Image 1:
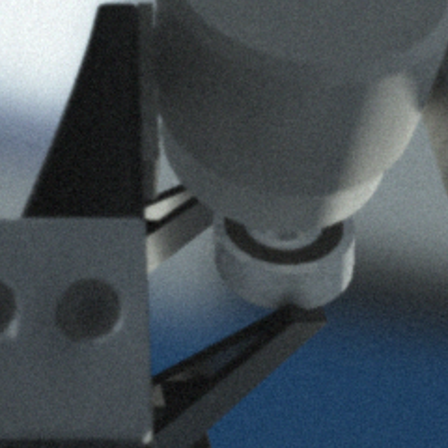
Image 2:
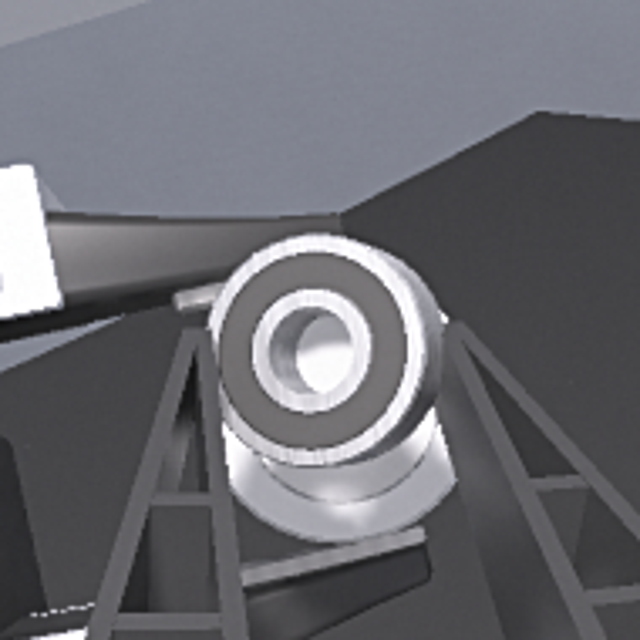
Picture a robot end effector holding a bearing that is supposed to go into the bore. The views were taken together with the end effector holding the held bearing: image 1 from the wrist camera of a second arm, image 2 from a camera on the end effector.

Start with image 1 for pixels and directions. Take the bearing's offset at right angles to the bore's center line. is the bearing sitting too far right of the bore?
yes
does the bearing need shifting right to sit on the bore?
no
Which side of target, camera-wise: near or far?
Far.
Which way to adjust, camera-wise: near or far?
Near.
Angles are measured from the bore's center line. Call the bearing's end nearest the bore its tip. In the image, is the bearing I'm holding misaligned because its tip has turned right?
No
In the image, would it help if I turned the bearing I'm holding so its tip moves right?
Yes
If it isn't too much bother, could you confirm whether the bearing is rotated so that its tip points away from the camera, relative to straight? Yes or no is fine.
Yes
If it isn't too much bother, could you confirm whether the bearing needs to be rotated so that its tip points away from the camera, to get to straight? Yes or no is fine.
No
